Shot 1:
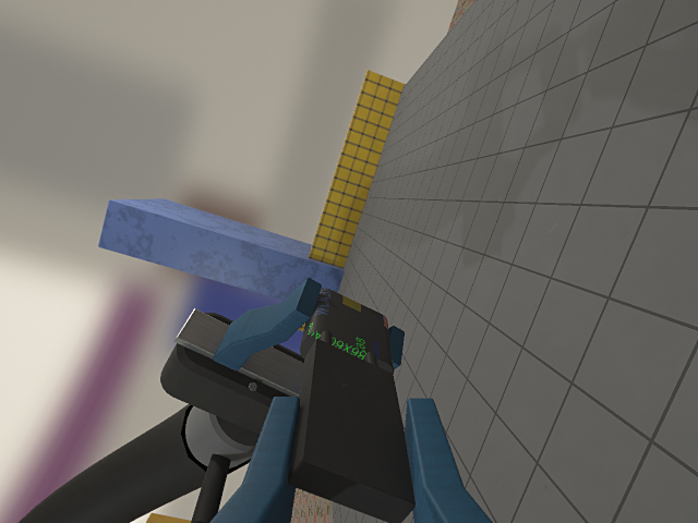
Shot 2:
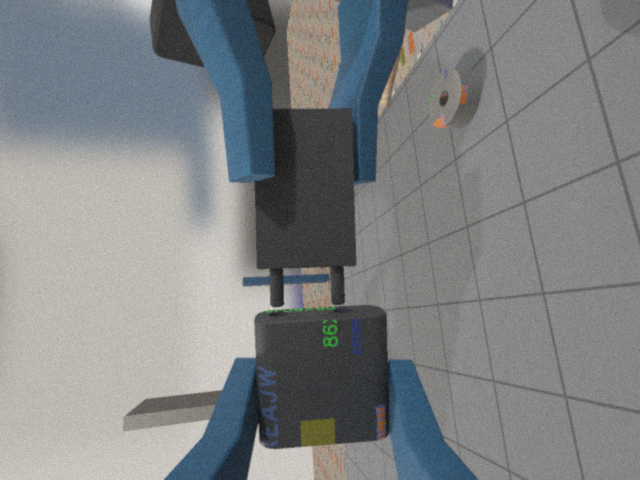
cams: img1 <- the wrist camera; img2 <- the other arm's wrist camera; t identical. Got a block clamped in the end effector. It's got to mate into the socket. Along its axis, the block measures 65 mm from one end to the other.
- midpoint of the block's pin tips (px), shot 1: (348, 345)
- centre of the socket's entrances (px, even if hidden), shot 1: (341, 357)
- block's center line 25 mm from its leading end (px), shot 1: (350, 387)
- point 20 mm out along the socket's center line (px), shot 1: (339, 392)
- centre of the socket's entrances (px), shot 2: (310, 312)
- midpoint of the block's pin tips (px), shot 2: (307, 305)
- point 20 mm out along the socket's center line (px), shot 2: (308, 249)
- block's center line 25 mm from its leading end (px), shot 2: (305, 230)
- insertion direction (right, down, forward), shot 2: [0.03, 1.00, 0.04]
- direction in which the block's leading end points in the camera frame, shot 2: [0.03, 1.00, -0.02]
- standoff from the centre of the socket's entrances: 0.7 mm
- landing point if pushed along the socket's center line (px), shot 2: (307, 307)
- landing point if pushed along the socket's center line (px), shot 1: (348, 344)
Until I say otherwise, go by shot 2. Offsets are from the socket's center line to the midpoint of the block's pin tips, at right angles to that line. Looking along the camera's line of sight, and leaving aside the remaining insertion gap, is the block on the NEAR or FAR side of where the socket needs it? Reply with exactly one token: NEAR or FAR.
FAR
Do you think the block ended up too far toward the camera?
No
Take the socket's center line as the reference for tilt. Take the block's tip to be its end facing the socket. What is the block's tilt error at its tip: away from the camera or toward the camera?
The tip is off by 4° toward the camera.
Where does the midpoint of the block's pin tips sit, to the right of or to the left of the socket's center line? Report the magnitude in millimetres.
0.9 mm left
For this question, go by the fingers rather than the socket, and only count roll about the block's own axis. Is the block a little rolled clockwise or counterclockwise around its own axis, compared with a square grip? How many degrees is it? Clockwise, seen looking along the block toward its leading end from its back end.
29° clockwise
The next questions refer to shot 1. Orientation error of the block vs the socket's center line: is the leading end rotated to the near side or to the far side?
far side
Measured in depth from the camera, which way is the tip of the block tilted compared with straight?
Away from the camera
